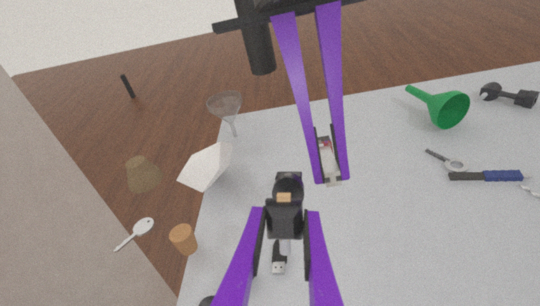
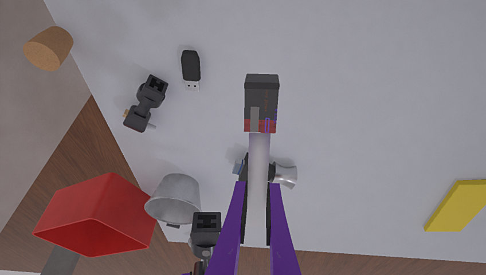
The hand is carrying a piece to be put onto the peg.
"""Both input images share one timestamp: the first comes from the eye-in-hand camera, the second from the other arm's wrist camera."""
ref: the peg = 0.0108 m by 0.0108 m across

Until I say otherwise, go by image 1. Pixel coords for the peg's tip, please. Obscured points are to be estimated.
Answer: (333, 179)
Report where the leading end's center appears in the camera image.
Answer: (289, 183)
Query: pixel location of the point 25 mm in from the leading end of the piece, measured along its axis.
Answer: (287, 197)
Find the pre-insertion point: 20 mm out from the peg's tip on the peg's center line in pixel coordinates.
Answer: (337, 191)
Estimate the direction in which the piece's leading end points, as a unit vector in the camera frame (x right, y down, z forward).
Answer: [0.12, -0.26, 0.96]
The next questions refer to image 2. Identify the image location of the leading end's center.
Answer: (206, 221)
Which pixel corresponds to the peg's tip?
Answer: (256, 220)
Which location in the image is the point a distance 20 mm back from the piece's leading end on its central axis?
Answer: (207, 245)
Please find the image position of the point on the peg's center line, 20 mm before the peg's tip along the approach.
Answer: (255, 243)
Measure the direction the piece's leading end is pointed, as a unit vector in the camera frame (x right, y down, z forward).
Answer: [0.05, -0.90, -0.43]
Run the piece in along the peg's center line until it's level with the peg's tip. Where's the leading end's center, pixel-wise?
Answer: (206, 220)
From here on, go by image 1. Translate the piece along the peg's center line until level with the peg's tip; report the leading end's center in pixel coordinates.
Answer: (289, 182)
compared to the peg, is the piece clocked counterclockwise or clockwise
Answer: clockwise
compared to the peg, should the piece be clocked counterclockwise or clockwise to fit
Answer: counterclockwise
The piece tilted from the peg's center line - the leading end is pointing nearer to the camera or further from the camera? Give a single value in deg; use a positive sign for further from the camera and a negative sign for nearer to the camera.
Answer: +2
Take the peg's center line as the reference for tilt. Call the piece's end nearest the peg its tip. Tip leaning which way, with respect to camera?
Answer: Away from the camera.
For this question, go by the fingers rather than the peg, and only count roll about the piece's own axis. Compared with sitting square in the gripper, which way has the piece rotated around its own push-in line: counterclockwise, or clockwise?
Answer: It has rotated counterclockwise, by 5 degrees.
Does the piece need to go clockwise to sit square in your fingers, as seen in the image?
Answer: Yes
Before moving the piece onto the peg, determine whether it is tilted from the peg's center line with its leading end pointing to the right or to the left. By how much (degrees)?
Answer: 2° right
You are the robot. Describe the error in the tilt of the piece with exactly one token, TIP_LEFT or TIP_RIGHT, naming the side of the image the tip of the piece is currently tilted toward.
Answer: TIP_RIGHT
